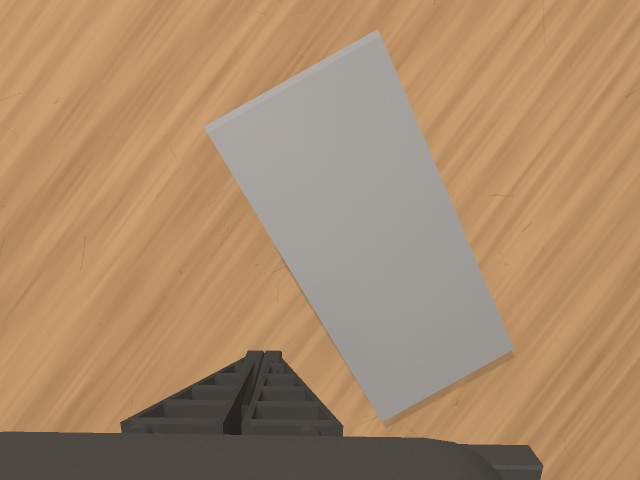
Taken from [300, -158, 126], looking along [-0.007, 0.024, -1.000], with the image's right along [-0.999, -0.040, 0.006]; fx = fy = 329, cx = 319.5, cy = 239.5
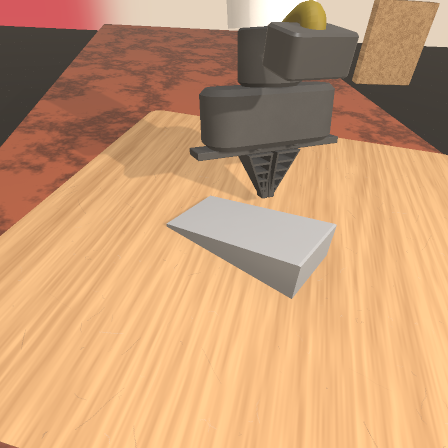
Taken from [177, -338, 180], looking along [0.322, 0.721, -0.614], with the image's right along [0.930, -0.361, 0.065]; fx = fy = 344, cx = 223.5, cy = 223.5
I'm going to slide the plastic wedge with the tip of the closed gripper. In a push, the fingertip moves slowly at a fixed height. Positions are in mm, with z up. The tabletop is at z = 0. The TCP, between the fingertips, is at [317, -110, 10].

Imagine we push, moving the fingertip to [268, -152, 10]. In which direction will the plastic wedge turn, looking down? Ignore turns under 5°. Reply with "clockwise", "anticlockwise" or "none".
anticlockwise
